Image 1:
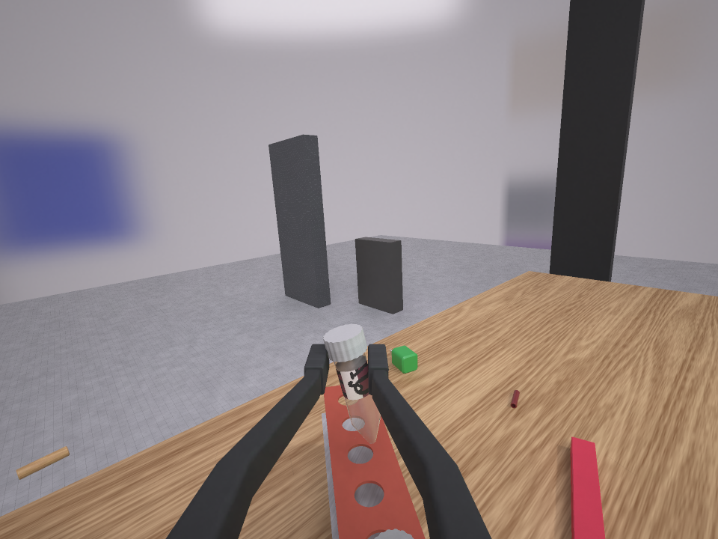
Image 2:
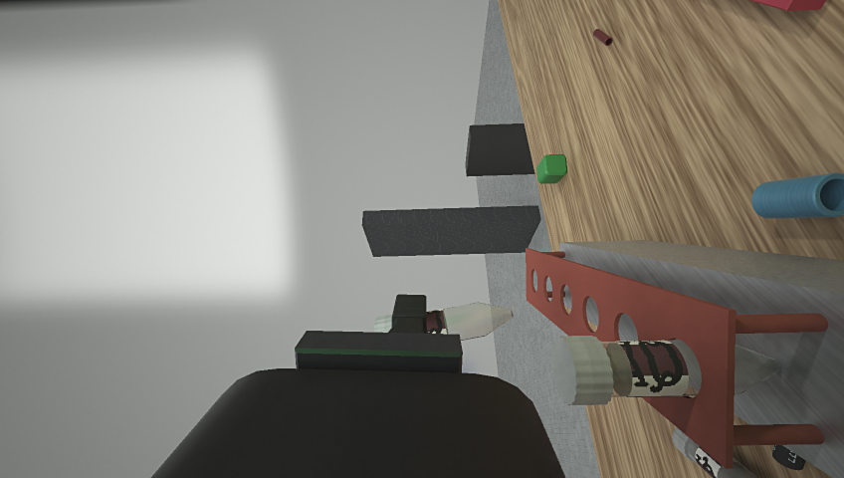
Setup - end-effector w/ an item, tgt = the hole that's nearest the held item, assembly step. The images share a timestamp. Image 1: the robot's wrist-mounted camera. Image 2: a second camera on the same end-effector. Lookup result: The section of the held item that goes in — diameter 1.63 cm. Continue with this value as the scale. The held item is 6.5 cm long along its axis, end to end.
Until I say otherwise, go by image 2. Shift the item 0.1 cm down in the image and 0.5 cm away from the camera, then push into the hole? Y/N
No. Swing the item's rear end 9° up in the image and 5° towards the camera, pivoting on its tip. Then make that move, and guide it straight in.
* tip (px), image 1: (372, 441)
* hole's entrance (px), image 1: (369, 493)
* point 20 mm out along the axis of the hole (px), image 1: (367, 464)
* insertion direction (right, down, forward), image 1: [0.06, 0.97, 0.23]
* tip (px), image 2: (512, 313)
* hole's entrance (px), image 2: (590, 314)
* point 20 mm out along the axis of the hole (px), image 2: (548, 315)
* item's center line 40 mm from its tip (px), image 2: (429, 328)
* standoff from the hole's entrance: 3.9 cm
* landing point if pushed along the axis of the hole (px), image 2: (594, 311)
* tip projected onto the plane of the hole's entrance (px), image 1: (375, 499)

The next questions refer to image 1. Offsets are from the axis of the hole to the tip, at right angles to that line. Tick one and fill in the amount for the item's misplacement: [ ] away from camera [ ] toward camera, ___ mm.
Toward camera, 4 mm

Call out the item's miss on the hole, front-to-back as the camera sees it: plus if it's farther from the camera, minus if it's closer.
-4 mm

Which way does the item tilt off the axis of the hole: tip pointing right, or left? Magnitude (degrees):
right, 10°

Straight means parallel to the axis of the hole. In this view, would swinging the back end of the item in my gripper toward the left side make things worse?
Yes
